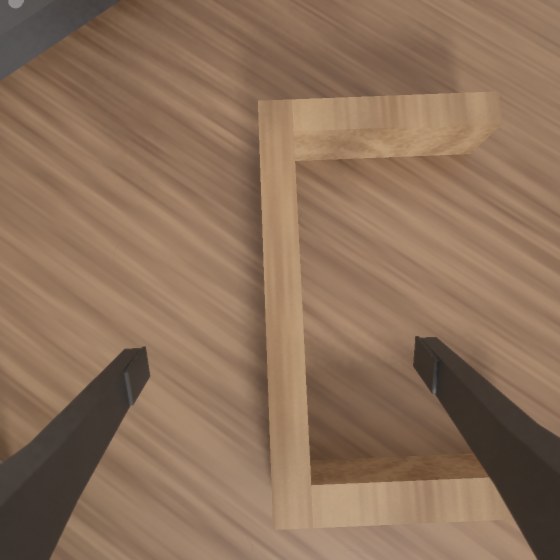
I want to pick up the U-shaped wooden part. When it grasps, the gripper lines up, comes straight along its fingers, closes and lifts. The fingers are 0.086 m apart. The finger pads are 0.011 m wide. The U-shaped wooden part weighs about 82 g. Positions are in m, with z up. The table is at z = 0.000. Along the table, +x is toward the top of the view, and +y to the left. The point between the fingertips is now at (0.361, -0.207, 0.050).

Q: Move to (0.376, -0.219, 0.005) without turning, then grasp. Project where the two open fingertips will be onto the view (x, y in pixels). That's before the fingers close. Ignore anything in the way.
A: (211, 319) and (403, 312)

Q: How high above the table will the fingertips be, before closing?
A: 0.005 m

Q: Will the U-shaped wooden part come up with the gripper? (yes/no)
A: yes
